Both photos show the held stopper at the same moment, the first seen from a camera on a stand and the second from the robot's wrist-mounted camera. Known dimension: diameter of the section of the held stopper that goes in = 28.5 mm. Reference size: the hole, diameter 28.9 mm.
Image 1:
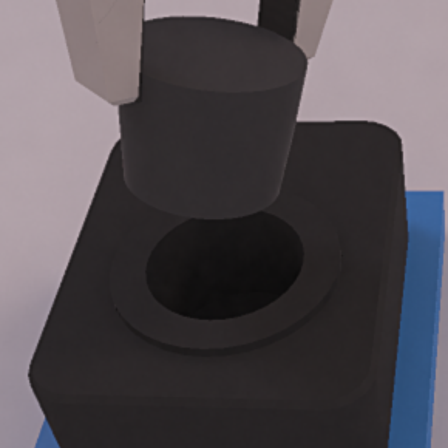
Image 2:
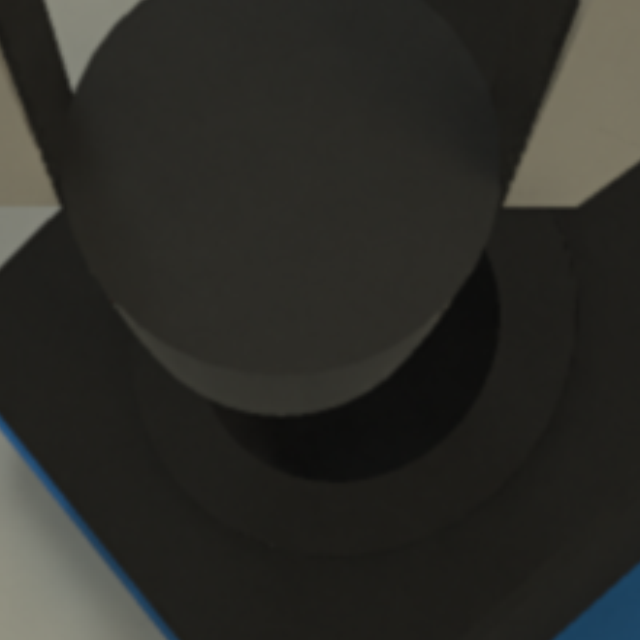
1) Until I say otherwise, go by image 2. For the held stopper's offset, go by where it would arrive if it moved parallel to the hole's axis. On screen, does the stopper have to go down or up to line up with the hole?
Down
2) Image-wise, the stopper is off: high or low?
High
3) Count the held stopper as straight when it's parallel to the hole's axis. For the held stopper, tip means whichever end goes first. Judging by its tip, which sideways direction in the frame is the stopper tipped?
Left
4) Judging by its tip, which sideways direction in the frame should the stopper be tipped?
Right
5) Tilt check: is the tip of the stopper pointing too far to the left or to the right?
left
